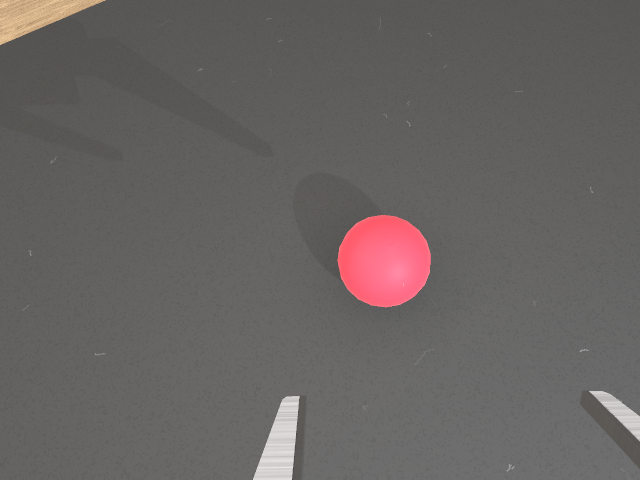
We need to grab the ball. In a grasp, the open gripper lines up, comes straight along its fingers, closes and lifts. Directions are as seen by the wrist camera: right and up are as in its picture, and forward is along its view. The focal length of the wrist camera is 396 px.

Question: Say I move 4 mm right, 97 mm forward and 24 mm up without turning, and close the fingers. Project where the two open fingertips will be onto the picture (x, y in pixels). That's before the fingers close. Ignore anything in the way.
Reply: (321, 274) and (458, 270)

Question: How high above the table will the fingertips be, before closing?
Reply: 42 mm

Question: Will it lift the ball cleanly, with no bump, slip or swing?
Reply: No.

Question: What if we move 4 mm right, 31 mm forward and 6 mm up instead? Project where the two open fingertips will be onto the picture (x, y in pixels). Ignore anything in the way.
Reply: (323, 345) and (531, 341)
